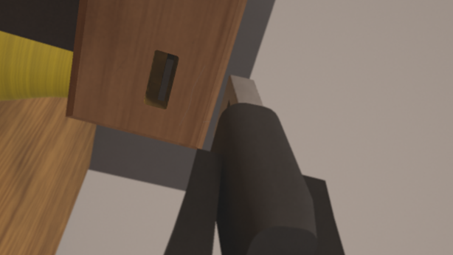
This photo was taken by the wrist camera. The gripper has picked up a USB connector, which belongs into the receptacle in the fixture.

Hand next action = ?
Swing the USB connector's rear end 5.7° left, pivoting on its tip. Turn it 2.0° clockwise, as seen from its rear end. Move the USB connector 14 mm left and 6 mm to the far side. Then slide it straight in.
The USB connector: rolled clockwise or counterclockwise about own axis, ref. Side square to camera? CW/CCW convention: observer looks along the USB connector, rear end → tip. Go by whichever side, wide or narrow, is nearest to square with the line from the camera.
Clockwise
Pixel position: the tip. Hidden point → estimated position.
[232, 108]
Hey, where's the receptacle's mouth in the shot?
[160, 80]
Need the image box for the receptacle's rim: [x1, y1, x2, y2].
[143, 49, 179, 110]
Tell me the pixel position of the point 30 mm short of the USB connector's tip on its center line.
[262, 215]
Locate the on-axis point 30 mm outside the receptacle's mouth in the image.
[145, 154]
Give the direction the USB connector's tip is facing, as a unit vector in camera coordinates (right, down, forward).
[-0.20, -0.62, 0.76]
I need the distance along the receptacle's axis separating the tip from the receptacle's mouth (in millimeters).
21 mm
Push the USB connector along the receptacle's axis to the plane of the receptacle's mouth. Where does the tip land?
[229, 64]
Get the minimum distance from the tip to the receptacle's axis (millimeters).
15 mm
